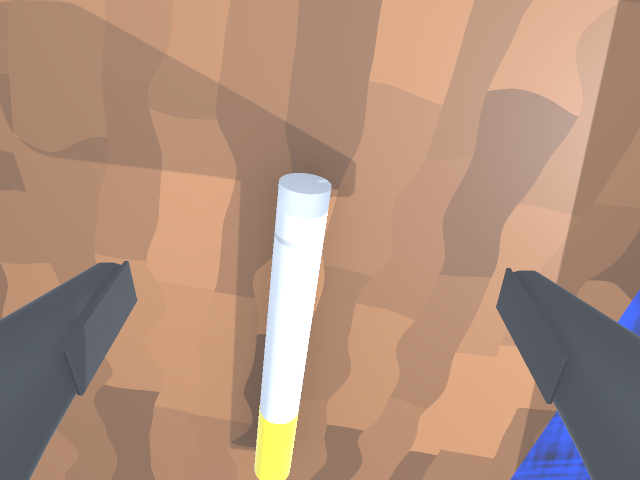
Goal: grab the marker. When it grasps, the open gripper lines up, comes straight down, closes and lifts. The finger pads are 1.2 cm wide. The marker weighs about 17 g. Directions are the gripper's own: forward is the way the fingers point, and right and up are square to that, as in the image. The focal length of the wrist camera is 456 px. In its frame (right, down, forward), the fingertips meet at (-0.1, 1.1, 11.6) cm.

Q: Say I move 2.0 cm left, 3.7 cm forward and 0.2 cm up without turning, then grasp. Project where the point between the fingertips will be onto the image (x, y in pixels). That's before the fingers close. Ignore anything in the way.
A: (257, 212)

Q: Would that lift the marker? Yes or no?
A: Yes

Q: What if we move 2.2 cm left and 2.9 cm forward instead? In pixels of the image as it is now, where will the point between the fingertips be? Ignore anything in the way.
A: (247, 229)
